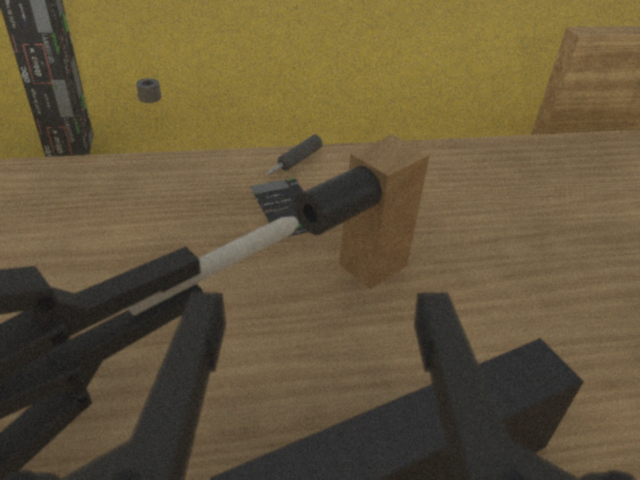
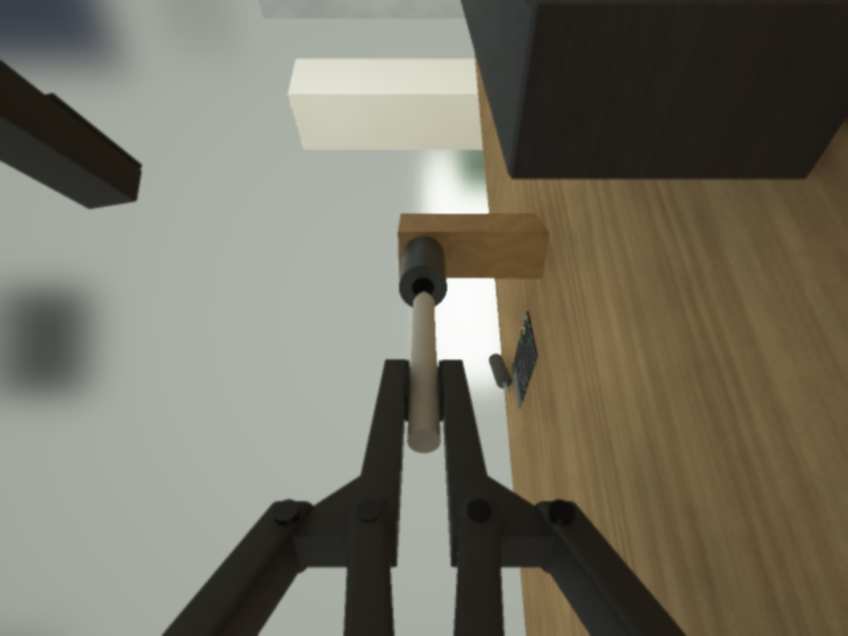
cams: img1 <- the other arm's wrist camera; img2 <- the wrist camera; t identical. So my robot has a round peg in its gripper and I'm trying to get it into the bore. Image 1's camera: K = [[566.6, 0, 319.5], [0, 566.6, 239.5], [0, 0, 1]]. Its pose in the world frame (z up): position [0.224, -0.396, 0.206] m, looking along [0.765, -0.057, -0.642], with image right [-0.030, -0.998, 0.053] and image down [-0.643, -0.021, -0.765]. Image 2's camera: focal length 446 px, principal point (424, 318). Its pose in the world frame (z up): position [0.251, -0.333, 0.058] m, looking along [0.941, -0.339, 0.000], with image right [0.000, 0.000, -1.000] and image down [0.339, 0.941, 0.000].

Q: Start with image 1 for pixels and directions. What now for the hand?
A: It's lined up and straight, so slide it straight in.
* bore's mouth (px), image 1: (309, 214)
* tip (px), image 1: (294, 221)
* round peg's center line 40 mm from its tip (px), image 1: (215, 261)
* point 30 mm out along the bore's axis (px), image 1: (253, 242)
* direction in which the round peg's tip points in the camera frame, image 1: [0.74, -0.40, 0.54]
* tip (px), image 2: (424, 297)
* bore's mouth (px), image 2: (423, 288)
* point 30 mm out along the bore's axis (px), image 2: (423, 326)
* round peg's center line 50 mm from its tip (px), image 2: (424, 376)
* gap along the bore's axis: 8.3 mm
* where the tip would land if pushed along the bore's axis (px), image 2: (424, 288)
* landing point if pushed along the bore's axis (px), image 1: (309, 214)
